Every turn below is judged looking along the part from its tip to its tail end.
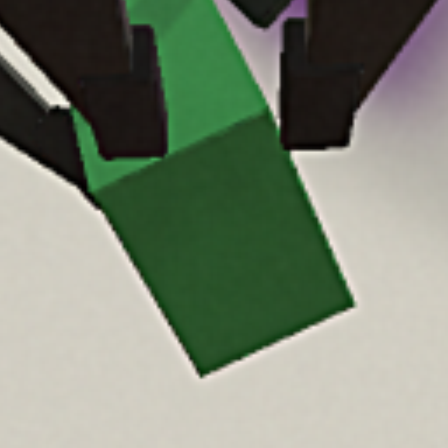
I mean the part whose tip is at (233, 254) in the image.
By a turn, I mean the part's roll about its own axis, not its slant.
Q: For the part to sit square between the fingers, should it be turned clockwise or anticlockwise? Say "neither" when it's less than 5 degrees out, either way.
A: anticlockwise
